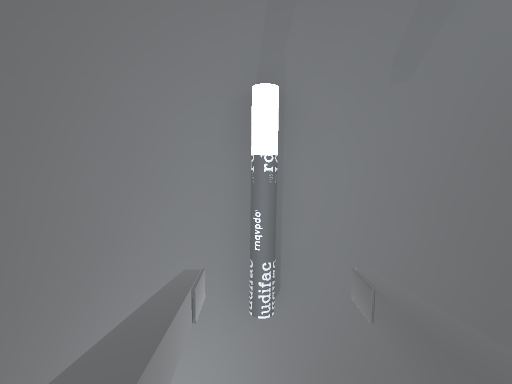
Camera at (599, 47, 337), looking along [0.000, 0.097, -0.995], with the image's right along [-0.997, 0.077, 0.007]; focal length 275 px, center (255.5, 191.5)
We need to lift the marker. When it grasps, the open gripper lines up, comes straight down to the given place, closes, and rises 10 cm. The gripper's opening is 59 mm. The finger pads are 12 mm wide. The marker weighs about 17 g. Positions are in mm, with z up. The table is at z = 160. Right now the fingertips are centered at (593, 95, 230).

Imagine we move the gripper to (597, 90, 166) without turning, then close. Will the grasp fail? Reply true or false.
false

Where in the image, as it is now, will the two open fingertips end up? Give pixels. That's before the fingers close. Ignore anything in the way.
(215, 232) and (308, 232)
